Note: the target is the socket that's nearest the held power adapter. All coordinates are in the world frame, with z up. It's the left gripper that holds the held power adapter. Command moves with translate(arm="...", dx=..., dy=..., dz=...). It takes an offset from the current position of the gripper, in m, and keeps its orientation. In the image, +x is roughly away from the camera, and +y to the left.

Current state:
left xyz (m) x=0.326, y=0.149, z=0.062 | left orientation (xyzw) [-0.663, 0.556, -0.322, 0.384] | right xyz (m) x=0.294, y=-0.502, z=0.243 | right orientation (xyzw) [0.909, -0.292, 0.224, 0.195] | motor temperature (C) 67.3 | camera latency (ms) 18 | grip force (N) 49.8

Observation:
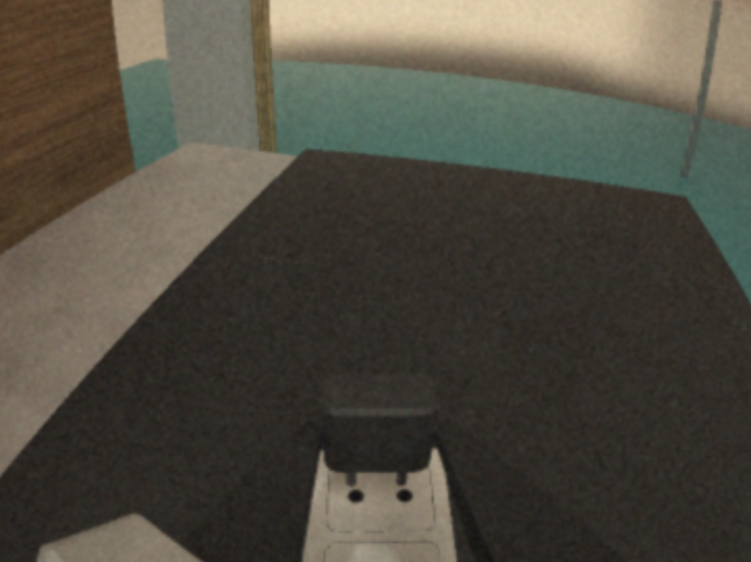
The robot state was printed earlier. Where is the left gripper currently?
x=0.326, y=0.149, z=0.062

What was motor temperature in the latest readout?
67.3 C

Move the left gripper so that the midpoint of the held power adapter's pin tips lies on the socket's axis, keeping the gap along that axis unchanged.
translate(arm="left", dx=-0.001, dy=-0.002, dz=0.000)
